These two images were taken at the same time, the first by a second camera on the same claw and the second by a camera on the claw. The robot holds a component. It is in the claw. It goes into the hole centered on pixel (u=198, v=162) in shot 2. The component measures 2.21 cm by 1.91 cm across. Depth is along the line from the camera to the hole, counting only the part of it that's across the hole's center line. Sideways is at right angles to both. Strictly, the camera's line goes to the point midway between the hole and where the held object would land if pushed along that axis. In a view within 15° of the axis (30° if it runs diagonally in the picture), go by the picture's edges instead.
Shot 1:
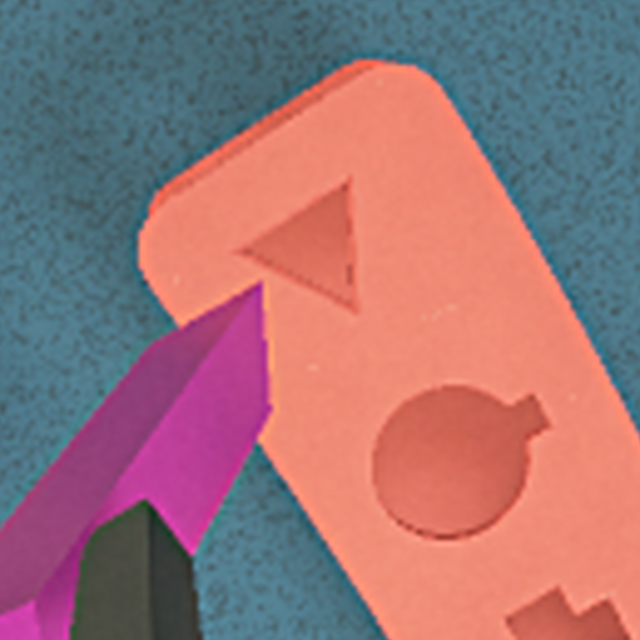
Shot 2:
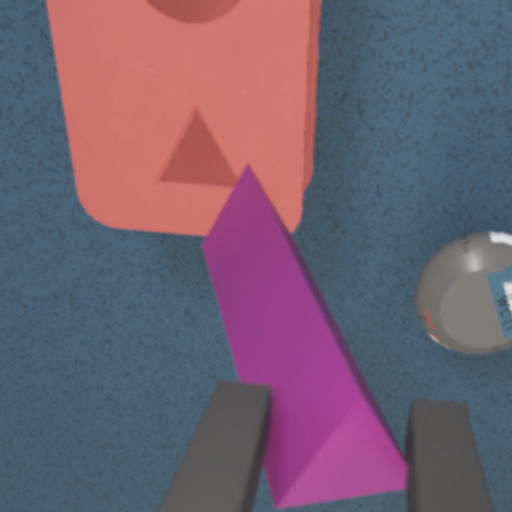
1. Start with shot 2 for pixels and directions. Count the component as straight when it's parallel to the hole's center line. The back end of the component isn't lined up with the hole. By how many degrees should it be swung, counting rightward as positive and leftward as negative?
-17°
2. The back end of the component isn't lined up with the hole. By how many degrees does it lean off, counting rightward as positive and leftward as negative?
+17°
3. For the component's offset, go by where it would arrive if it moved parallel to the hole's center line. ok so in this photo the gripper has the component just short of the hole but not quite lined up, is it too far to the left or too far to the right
too far to the right
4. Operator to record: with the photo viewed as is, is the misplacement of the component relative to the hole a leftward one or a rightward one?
Rightward
